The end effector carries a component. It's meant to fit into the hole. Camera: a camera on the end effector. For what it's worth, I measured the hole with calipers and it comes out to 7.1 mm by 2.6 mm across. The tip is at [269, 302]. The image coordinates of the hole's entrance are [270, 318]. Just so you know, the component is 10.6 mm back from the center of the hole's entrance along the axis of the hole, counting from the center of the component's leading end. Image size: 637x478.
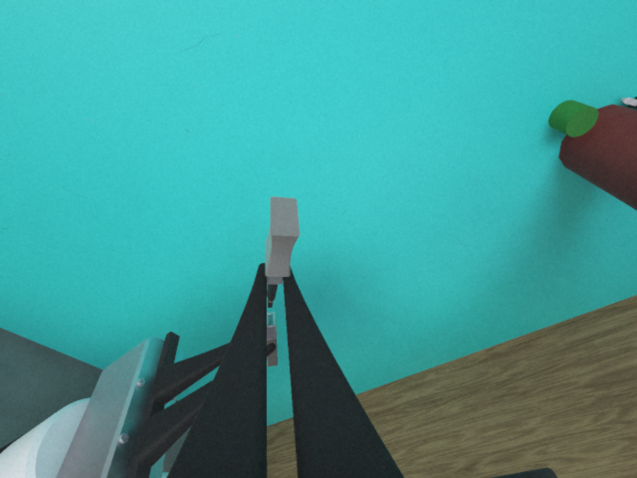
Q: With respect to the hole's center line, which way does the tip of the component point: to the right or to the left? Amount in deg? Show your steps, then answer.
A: Tip at [269, 302]
50 mm back along its center line: [279, 246]
If it were straight, that would be at [265, 223]
The difference has a component of 11.8 px to the right
At about 2.36 px/mm, that's 11.8 / 2.36 = 5.0 mm
Its tail end leans asin(5.0 / 50) = 6° that way, so its tip points to the left
=> left, 6°
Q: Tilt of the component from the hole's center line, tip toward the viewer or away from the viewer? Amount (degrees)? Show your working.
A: If it were straight, the component would be seen about 44° from end-on
It's seen about 27° from end-on
Its tail end leans 44 - 27 = 17° toward the viewer, so its tip points away from the viewer
=> away, 17°
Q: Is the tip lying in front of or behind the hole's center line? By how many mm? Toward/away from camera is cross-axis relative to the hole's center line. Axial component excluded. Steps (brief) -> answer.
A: Tip at [269, 302], hole at [270, 318]
Gap along the axis ≈ 10.6 mm
Pushed straight in, it lands at [270, 315]
Its miss has a component of 3.6 px away from the viewer
Scale that way ≈ 1.4 px/mm
Offset = 3.6 / 1.4 = 2.6 mm
=> behind, 2.6 mm
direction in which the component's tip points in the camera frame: [-0.20, 0.62, 0.76]
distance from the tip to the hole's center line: 2.6 mm
